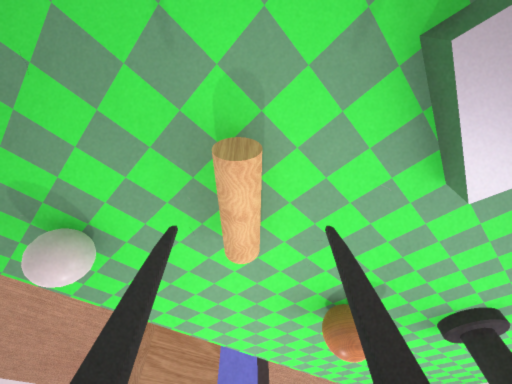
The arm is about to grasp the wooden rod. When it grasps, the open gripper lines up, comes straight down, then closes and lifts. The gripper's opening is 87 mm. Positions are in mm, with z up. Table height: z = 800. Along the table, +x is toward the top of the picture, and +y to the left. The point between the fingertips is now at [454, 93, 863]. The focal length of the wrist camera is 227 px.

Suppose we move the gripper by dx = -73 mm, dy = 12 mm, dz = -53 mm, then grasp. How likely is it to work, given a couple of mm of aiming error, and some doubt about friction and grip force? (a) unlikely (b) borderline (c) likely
c

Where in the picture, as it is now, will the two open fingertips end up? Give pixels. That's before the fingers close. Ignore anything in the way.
[195, 237] and [284, 237]

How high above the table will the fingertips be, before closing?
9 mm
